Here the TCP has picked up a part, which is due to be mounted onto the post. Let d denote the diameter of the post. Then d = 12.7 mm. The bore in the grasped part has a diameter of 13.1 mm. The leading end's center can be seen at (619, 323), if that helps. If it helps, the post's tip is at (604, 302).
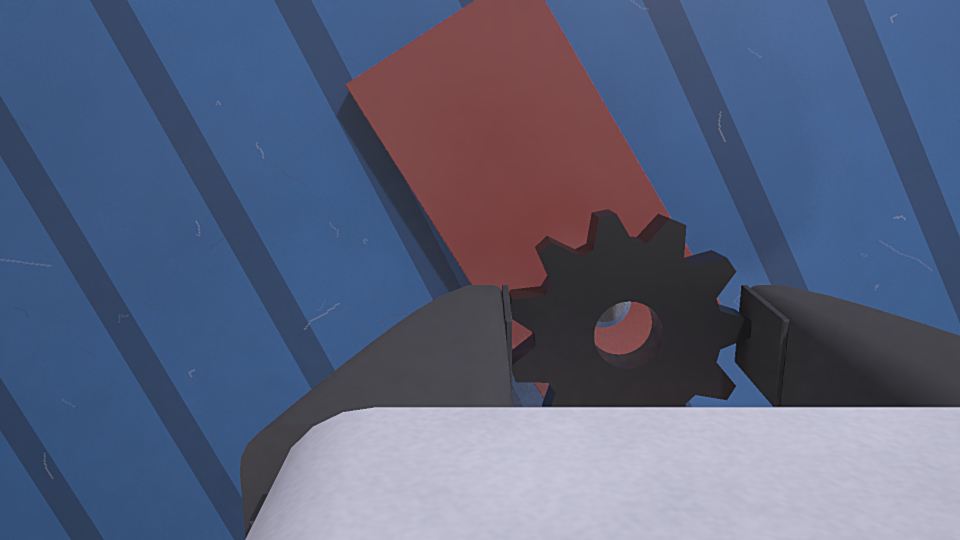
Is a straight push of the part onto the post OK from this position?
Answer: Yes. It's lined up and straight, so guide it straight on.
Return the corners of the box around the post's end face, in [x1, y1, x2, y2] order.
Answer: [584, 282, 624, 322]
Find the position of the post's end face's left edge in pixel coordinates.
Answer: (584, 302)
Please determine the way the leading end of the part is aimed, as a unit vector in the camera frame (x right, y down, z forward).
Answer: [0.00, -0.17, 0.99]
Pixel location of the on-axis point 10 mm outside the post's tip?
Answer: (612, 312)
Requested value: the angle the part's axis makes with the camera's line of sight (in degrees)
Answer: 17°
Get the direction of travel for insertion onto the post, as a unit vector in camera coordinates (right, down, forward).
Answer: [0.00, -0.17, 0.99]
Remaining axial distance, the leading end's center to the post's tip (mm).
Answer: 20.0 mm
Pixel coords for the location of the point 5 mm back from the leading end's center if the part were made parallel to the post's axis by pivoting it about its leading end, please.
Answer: (624, 329)
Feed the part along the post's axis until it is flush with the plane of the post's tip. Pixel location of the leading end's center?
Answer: (603, 302)
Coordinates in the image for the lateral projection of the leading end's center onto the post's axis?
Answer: (620, 323)
